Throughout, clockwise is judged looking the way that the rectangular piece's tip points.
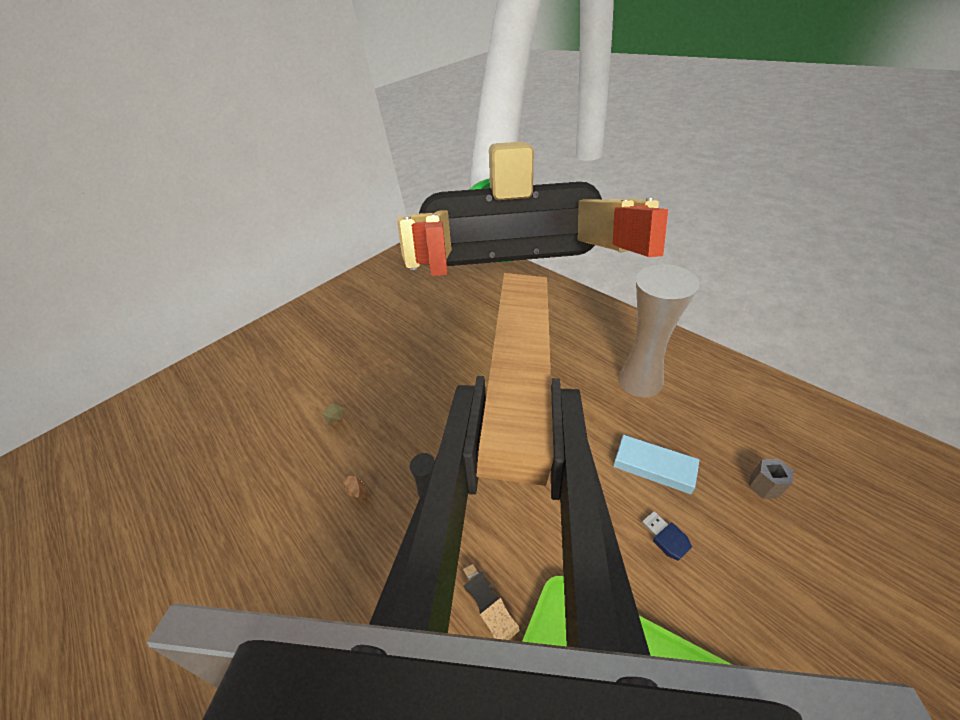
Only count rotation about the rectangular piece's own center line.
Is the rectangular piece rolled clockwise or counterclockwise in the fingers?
clockwise
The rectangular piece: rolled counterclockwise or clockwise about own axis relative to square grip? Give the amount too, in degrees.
clockwise, 7°
